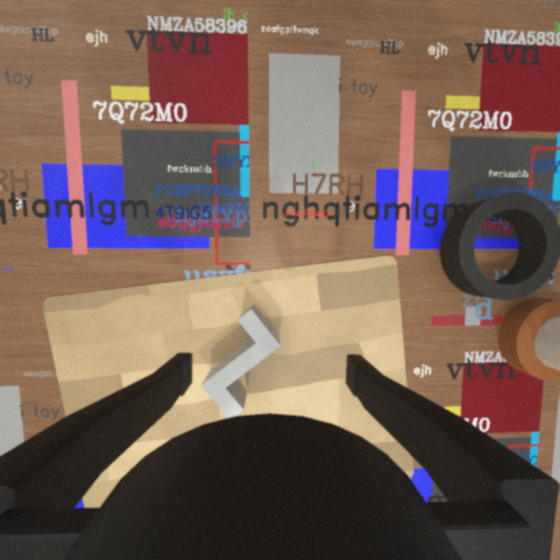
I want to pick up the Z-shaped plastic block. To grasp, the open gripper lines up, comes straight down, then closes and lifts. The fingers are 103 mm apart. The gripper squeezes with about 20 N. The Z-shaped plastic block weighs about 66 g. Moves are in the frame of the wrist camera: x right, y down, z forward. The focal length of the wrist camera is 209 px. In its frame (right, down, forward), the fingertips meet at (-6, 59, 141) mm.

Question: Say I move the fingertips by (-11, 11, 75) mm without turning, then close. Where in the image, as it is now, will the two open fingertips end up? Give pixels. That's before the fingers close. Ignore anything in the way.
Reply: (212, 347) and (312, 348)

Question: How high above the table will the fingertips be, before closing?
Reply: 17 mm

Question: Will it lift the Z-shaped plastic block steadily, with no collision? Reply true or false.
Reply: true

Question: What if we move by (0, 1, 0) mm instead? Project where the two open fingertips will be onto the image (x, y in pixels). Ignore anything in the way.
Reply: (192, 369) and (346, 370)

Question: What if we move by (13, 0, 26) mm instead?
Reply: (222, 353) and (351, 354)

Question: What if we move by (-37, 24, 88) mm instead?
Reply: (192, 355) and (287, 356)

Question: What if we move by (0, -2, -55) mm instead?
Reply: (135, 420) and (387, 420)

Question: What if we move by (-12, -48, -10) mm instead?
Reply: (166, 297) and (332, 300)

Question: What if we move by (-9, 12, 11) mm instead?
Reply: (186, 377) and (329, 378)

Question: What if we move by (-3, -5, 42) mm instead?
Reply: (208, 341) and (327, 343)

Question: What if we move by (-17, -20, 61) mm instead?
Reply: (201, 319) and (308, 321)
